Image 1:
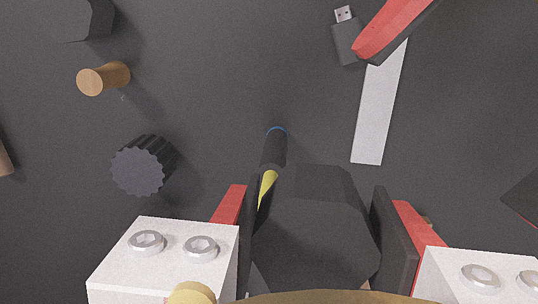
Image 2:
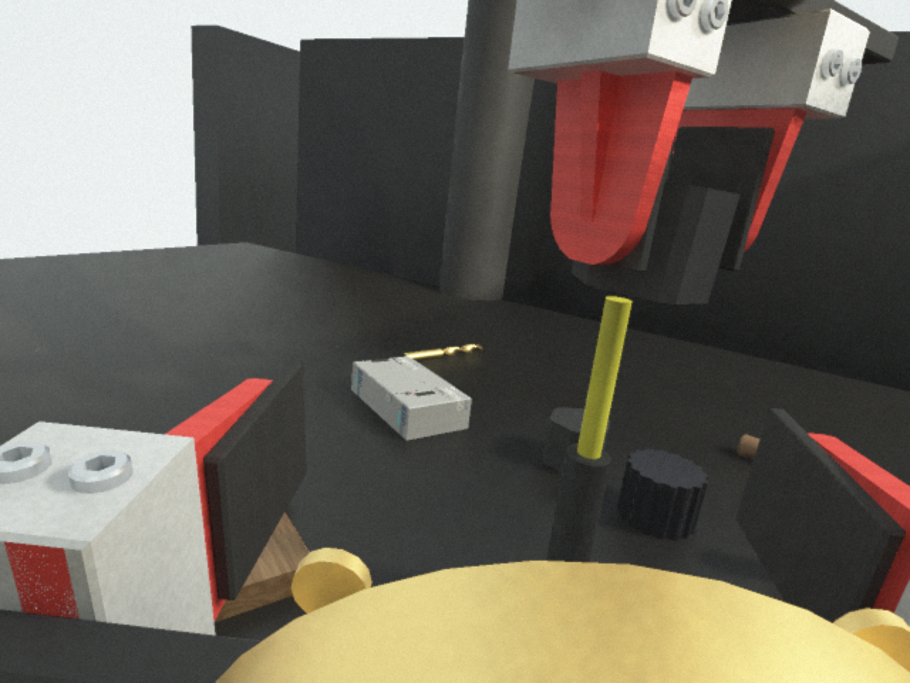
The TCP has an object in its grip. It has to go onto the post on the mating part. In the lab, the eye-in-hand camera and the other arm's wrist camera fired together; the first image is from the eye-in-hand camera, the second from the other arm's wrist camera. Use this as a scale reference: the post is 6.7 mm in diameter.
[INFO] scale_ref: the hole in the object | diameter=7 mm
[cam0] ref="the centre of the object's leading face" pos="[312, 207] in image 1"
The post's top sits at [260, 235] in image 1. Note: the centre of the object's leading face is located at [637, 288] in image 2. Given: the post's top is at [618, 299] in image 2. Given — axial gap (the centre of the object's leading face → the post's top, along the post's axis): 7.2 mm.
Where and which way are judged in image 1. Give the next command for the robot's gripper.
Tilt the object's rear end 2 degrees away from the camera, pivoting on its leading end. Move the object 15.2 mm left and 15.6 mm away from the camera. Then guide it straight on.
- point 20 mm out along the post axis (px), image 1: [253, 277]
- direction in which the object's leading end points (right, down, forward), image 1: [0.11, -0.32, 0.94]
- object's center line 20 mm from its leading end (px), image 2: [660, 196]
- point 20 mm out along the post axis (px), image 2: [634, 222]
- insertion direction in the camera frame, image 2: [-0.11, 0.95, 0.29]
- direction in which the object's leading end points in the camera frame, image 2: [-0.15, 0.94, 0.30]
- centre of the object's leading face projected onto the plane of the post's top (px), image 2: [630, 319]
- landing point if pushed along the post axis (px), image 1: [311, 196]
